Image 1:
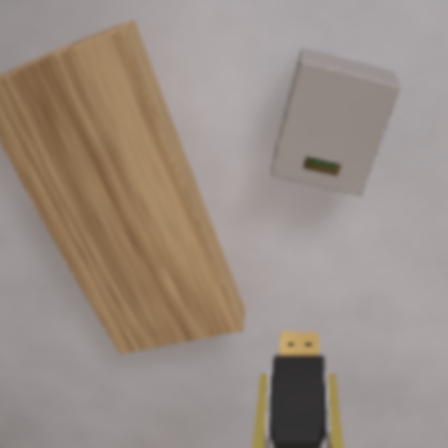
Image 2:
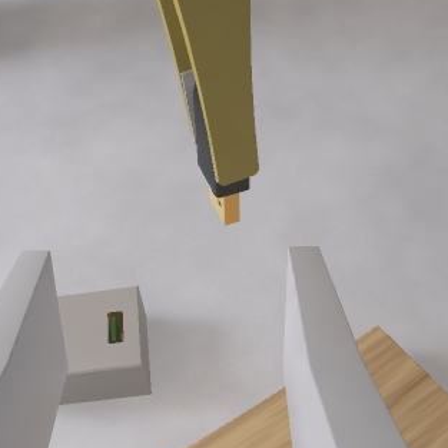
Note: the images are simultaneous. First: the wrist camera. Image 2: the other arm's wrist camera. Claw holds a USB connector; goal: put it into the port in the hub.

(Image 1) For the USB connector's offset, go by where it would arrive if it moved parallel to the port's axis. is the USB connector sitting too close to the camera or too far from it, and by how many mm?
too far from the camera, 37.6 mm
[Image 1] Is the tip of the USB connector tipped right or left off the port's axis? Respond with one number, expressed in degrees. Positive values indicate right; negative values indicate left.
+1
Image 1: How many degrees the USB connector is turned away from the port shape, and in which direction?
14° counterclockwise
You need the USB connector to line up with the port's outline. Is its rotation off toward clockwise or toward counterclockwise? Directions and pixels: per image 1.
It's off toward counterclockwise.
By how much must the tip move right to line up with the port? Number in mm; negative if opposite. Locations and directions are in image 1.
+7.9
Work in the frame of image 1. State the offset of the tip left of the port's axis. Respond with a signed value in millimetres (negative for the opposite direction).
+7.9
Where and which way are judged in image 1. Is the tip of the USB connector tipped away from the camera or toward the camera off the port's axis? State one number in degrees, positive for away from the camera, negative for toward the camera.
-3
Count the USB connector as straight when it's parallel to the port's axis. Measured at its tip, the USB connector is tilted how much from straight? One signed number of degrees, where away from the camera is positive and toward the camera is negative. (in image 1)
-3°
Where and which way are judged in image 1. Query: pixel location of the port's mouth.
(321,166)
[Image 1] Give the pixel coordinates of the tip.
(299,336)
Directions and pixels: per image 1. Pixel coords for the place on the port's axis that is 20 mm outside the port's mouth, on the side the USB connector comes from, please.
(323,194)
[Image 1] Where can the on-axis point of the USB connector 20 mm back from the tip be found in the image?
(298,384)
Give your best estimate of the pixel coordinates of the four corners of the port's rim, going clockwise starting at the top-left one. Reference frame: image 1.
(305,155), (342,164), (337,177), (301,168)
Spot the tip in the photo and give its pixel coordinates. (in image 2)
(224,209)
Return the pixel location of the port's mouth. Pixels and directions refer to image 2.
(115,327)
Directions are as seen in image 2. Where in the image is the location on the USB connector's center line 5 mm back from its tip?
(224,196)
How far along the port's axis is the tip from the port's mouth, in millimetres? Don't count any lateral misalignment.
43.0 mm
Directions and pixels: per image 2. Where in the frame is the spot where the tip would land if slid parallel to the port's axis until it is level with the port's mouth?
(234,305)
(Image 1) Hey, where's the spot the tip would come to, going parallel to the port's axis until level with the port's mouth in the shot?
(300,258)
